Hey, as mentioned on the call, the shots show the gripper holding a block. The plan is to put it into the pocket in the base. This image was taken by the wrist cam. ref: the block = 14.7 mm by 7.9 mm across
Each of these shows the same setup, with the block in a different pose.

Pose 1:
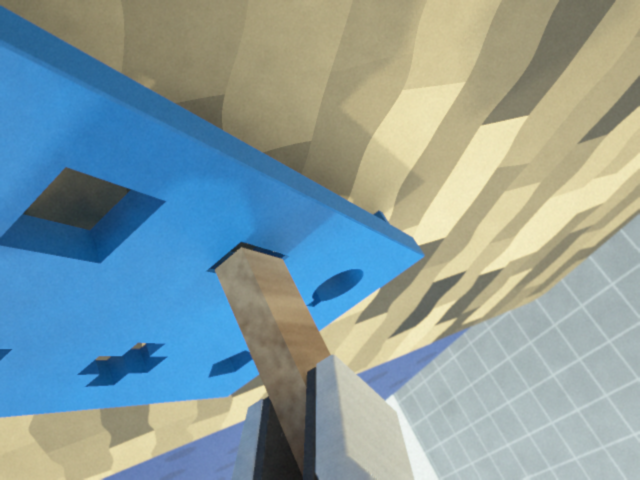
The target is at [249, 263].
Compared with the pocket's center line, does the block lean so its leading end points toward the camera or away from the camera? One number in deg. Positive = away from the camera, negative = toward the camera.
0

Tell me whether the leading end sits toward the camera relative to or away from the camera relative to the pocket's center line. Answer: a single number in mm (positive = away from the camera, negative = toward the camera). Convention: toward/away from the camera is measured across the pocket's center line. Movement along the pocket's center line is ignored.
0.0

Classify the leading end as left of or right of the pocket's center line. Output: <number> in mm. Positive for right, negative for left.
0.0

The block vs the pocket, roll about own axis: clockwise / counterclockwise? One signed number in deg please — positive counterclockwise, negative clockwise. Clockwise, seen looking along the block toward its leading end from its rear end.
0
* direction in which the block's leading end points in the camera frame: [-0.43, -0.79, 0.43]

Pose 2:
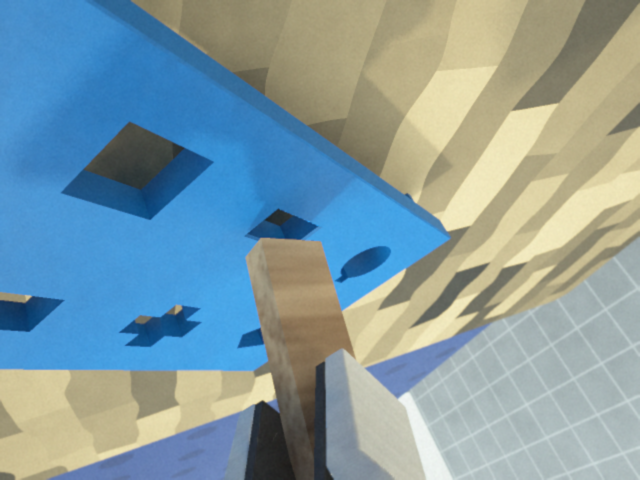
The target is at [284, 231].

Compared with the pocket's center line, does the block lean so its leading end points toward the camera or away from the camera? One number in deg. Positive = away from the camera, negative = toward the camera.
-1

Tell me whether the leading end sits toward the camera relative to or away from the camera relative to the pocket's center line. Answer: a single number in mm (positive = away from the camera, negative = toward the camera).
-3.7

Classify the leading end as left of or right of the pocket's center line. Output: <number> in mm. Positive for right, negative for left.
-1.8

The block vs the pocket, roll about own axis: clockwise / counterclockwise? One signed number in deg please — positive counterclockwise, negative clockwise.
24
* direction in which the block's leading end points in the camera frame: [-0.26, -0.86, 0.43]

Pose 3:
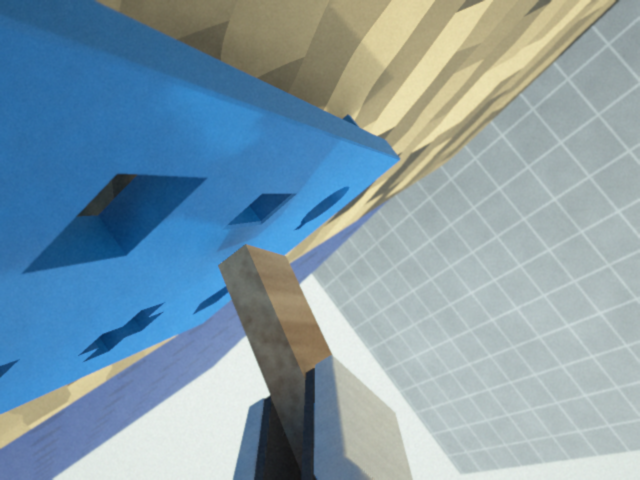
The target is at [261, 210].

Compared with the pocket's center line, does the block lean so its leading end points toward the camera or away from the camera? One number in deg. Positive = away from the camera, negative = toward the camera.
17

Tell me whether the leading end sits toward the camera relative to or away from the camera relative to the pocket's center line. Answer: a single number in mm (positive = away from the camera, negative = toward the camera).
11.7

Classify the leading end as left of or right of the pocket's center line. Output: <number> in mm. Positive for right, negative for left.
-7.3

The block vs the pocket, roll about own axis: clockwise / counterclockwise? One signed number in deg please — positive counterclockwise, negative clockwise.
0
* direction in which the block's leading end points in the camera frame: [-0.42, -0.82, 0.40]

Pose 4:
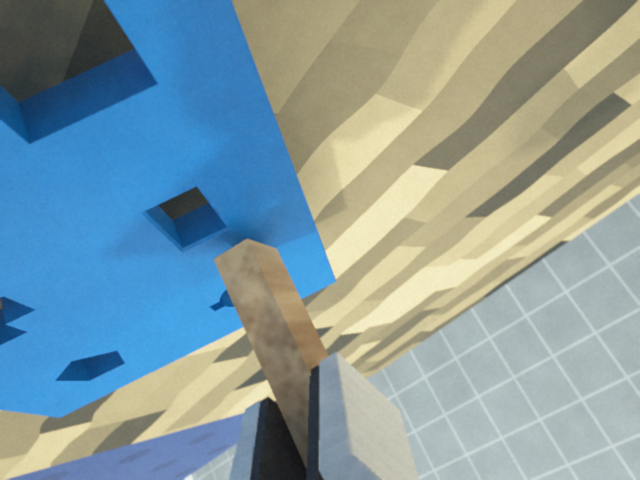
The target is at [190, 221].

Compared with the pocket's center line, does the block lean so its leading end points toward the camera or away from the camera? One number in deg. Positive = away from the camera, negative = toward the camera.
-9

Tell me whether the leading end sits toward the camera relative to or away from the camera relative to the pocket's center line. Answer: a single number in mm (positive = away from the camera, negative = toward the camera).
14.3

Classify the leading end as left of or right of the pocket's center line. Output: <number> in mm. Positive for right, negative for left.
7.5

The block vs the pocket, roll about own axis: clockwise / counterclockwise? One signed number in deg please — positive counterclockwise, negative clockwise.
14
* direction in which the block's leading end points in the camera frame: [-0.44, -0.86, 0.25]

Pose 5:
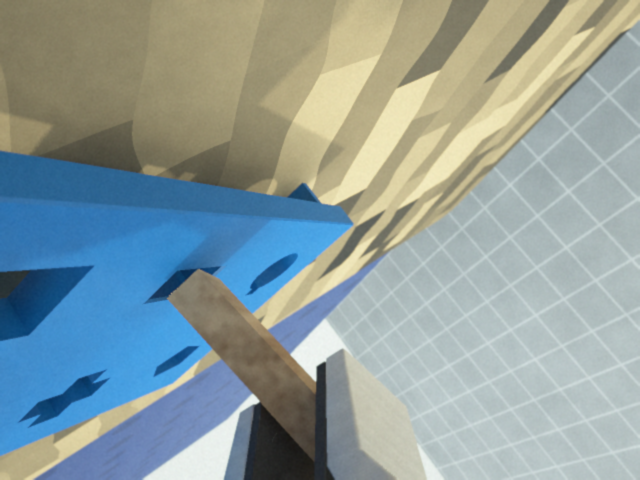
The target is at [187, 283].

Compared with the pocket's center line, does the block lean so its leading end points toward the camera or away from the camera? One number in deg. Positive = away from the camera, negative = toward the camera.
0

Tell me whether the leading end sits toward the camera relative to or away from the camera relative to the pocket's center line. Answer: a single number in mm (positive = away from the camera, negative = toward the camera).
-2.7

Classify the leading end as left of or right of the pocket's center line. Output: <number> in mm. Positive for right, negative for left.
0.8

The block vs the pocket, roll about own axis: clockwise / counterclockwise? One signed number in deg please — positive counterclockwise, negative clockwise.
-21
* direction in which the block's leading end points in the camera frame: [-0.70, -0.70, 0.18]

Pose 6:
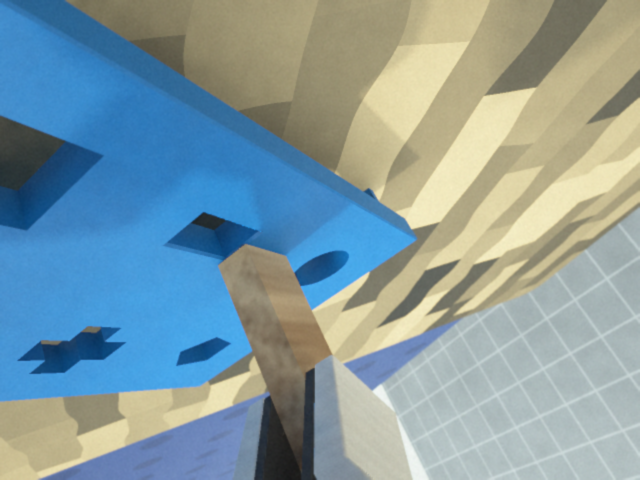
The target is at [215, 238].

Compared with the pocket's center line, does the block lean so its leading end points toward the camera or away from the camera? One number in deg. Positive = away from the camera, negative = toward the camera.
0

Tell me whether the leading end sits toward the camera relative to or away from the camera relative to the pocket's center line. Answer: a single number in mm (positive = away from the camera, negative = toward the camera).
14.3

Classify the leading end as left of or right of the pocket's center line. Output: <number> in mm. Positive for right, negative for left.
5.1

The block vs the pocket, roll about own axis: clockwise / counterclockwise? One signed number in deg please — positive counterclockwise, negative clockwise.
0
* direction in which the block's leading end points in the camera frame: [-0.42, -0.82, 0.40]

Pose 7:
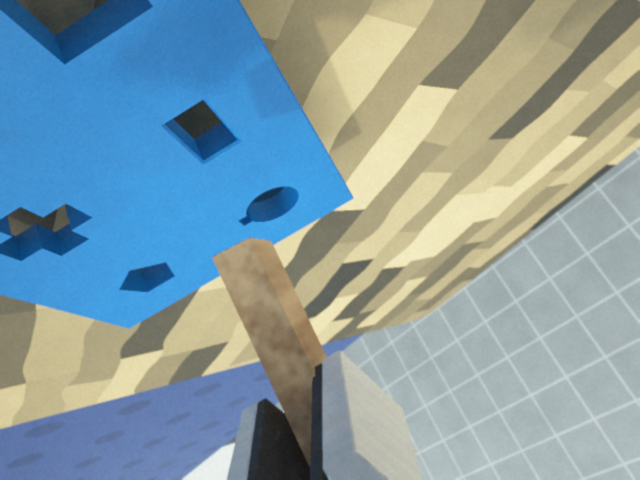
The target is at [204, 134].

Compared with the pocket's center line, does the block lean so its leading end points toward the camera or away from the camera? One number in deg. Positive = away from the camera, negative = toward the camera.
-18

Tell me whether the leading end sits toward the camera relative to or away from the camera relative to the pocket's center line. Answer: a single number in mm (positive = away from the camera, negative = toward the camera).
0.4

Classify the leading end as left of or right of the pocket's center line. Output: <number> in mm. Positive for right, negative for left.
-2.0

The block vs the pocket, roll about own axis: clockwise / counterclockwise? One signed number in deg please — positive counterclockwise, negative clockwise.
1
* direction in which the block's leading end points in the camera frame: [-0.44, -0.89, 0.09]

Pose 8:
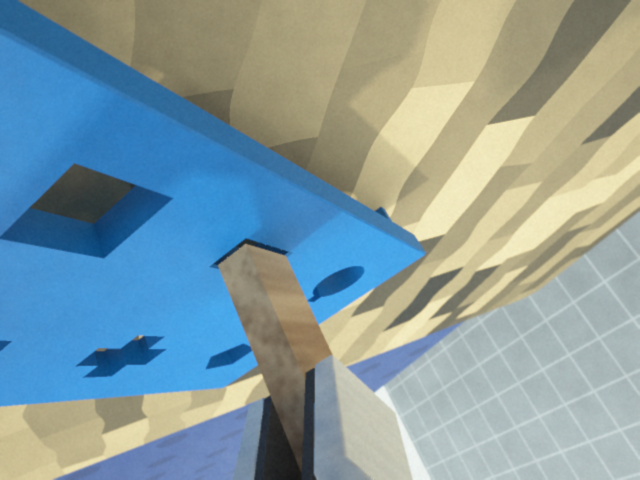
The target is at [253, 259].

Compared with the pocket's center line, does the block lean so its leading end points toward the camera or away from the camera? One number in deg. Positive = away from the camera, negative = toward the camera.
0

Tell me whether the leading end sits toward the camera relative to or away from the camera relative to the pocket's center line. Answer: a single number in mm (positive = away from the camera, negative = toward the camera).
0.0

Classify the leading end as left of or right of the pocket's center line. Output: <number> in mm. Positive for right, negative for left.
0.0

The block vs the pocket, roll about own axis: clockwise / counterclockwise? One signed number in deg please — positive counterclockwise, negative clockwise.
0
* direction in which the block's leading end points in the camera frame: [-0.42, -0.82, 0.40]
